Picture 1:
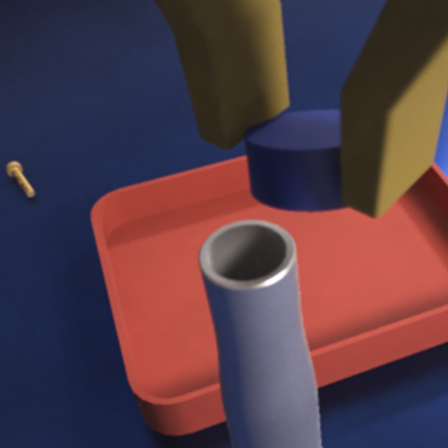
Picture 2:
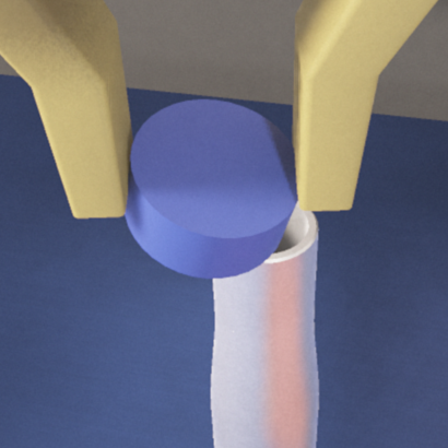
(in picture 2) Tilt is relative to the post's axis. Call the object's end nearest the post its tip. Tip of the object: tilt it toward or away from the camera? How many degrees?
Toward, 15°
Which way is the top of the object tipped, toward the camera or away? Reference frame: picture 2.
toward
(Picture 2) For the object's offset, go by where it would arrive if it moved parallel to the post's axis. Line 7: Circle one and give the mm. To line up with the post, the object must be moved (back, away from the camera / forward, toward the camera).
Back, away from the camera, 12 mm
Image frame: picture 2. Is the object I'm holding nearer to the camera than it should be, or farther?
It's nearer than it should be.
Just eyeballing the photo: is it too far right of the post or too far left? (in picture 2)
It's too far left.
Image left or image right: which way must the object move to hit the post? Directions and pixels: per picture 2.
Image right
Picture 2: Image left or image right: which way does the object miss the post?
Image left
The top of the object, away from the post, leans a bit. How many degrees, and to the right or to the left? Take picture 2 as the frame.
13° to the right
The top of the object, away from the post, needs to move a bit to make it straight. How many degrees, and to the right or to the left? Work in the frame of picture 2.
13° to the left
